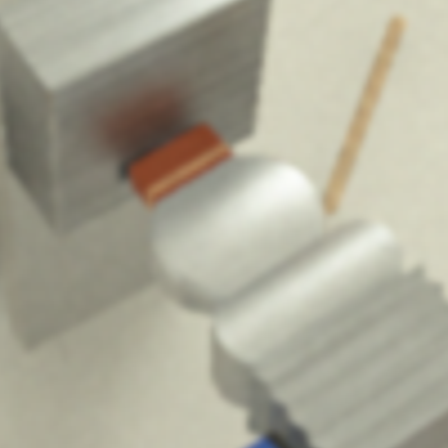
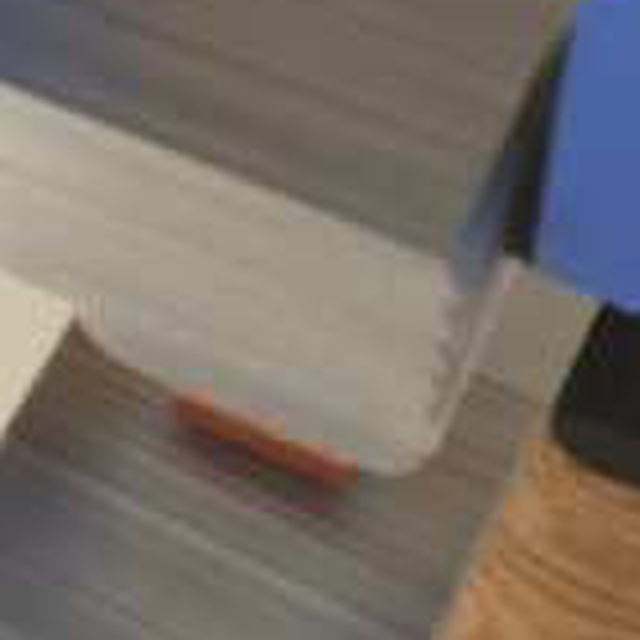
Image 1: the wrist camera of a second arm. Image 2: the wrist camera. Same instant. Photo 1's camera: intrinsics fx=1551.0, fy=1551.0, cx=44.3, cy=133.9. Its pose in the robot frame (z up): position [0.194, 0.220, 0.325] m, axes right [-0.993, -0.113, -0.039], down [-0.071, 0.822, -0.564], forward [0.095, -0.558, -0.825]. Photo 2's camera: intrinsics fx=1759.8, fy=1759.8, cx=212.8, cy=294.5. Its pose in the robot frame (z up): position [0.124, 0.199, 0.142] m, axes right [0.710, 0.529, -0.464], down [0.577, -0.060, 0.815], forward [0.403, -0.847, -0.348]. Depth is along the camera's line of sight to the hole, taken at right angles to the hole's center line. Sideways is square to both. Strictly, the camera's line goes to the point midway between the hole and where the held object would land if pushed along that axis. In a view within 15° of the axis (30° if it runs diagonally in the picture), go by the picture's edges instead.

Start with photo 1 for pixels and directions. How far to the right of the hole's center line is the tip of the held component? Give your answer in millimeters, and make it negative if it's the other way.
0.9
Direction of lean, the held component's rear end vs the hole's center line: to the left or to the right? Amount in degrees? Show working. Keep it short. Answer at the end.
Leading end at [167, 152]
50 mm back along its center line: [345, 363]
If it were straight, that would be at [334, 369]
The difference has a component of 12.3 px to the right
At about 6.14 px/mm, that's 12.3 / 6.14 = 2.0 mm
Its rear end leans asin(2.0 / 50) = 2° that way, so its leading end points to the left
Answer: 2° right
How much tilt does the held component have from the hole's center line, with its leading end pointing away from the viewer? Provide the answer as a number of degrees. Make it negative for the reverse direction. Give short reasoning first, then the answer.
If it were straight, the held component would be seen about 63° from end-on
It's seen about 65° from end-on
Its rear end leans 65 - 63 = 2° away from the viewer, so its leading end points toward the viewer
Answer: -2
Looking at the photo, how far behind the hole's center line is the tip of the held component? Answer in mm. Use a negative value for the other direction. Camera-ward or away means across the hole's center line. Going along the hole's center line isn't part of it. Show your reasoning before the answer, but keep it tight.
Photo 1: leading end at [167, 152], hole at [160, 152]
Photo 2: leading end at [271, 425], hole at [283, 407]
Let g be the gap along the axis, d the offset away from photo 1's camera, and s the offset to the right in photo 1
s ≈ 0.9 mm
In photo 1 it looks 0.6 mm out along the axis: 0.89 g + 0.46 d = 0.6
In photo 2 it looks -1.7 mm out along the axis: 0.34 g + 0.94 d = -1.7
Solving: g = 2.0 mm, d = -2.5 mm
Answer: -2.5
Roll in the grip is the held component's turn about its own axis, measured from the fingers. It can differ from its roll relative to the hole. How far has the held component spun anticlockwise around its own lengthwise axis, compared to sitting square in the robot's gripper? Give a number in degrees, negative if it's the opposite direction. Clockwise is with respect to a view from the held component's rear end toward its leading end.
2
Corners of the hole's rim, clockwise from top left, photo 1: [119, 164], [202, 121], [201, 141], [119, 183]
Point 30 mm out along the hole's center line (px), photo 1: [255, 276]
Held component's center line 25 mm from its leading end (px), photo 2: [268, 312]
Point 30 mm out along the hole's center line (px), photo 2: [297, 277]
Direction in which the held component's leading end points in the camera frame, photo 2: [0.04, 0.42, 0.91]
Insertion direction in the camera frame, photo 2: [0.00, 0.39, 0.92]
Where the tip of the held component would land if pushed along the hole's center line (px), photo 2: [270, 432]
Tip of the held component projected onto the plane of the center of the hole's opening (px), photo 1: [161, 144]
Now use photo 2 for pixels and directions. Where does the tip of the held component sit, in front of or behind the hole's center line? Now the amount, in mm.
2.5 mm in front
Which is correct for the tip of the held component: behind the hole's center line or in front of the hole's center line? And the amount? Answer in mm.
2.5 mm in front
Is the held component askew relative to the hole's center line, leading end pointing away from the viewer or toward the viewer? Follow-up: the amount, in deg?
2° toward
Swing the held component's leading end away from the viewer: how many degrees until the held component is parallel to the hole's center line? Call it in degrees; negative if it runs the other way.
2
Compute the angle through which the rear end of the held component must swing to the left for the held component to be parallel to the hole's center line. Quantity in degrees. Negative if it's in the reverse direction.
-2
